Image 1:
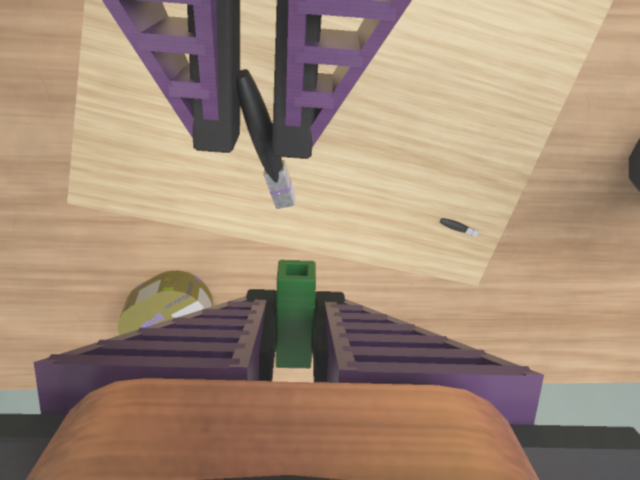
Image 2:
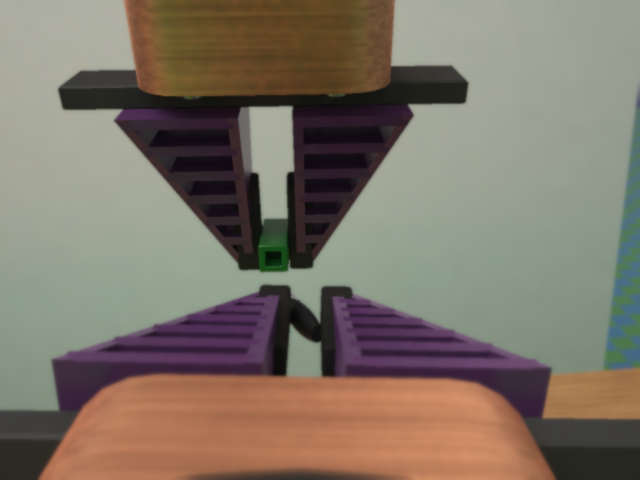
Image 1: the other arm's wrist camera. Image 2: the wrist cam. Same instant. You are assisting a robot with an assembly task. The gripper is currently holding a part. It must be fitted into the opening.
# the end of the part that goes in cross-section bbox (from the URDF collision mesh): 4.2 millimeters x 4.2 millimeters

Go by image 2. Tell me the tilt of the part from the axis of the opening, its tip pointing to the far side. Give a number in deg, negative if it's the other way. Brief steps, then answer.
Tip at (282,299)
20 mm back along its center line: (305,322)
If it were straight, that would be at (280,338)
The difference has a component of 15.8 px to the near side
At about 3.86 px/mm, that's 15.8 / 3.86 = 4.1 mm
Its rear end leans asin(4.1 / 20) = 12° that way, so its tip points to the far side
Answer: +12
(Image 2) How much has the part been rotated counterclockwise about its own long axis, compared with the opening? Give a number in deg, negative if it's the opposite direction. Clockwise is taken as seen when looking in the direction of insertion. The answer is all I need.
-2
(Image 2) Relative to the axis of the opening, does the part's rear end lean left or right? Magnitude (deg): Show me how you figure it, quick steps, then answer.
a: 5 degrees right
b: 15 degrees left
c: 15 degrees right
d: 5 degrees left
Tip at (282,299)
20 mm back along its center line: (305,322)
If it were straight, that would be at (280,338)
The difference has a component of 23.1 px right
At about 4.38 px/mm, that's 23.1 / 4.38 = 5.3 mm
Its rear end leans asin(5.3 / 20) = 15° that way, so its tip points left
Answer: c
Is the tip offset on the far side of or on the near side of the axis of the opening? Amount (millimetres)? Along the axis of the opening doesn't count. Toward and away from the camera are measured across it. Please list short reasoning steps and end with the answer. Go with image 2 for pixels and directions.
Image 2: tip at (282,299), opening at (273,259)
Image 1: tip at (286,201), opening at (296,269)
Let g be the gap along the axis, d the offset away from image 2's camera, and s the offset to the right in image 2
s ≈ 3.4 mm
In image 2 it looks 10.2 mm out along the axis: 0.38 g + 0.92 d - 0.03 s = 10.2
In image 1 it looks 14.0 mm out along the axis: 0.85 g + 0.53 d + 0.06 s = 14.0
Solving: g = 12.5 mm, d = 6.1 mm
Answer: 6.1 mm to the far side
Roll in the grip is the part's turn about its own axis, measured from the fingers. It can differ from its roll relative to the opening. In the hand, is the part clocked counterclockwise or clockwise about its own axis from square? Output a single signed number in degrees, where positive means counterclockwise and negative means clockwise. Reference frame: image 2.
+2
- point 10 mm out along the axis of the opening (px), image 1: (298,227)
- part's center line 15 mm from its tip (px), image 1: (264,140)
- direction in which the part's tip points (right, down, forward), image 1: [0.23, 0.75, 0.62]
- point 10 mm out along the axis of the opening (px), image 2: (271,273)
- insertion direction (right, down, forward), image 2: [-0.04, -0.35, 0.94]
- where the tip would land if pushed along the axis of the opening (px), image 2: (283,279)
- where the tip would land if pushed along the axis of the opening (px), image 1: (284,253)
